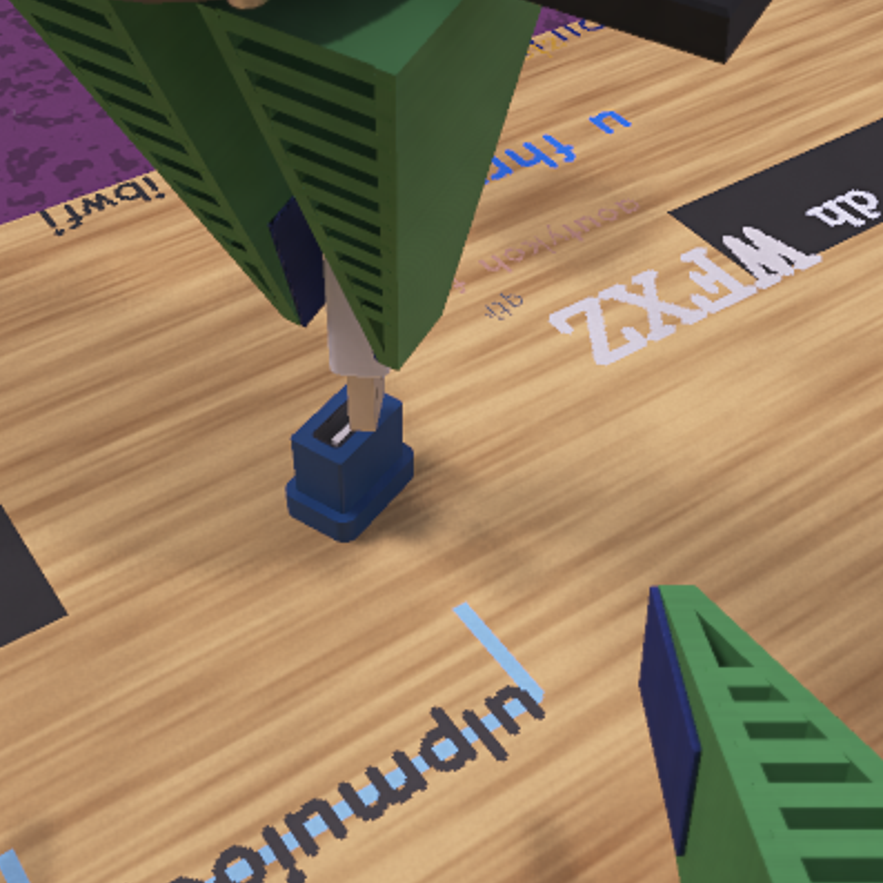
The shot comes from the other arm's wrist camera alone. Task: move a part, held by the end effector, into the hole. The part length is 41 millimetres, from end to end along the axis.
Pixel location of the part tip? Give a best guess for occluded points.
[367, 410]
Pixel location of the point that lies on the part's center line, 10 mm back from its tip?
[365, 362]
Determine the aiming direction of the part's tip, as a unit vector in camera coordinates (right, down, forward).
[0.00, 0.72, 0.69]
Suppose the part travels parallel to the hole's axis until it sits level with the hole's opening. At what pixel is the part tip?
[368, 430]
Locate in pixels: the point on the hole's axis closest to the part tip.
[345, 399]
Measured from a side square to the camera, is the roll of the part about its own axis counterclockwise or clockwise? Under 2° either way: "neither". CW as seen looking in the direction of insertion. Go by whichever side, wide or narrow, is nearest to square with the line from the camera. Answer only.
Clockwise
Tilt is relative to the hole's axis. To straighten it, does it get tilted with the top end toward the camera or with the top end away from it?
Top toward
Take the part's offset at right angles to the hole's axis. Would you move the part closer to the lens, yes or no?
No
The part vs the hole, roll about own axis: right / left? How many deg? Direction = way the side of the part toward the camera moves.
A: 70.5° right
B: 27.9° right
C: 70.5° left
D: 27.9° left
B
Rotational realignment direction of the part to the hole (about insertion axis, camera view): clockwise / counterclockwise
clockwise
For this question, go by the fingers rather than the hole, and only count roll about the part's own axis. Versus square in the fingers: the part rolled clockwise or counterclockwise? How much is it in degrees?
27.7° counterclockwise
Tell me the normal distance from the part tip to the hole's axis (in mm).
5
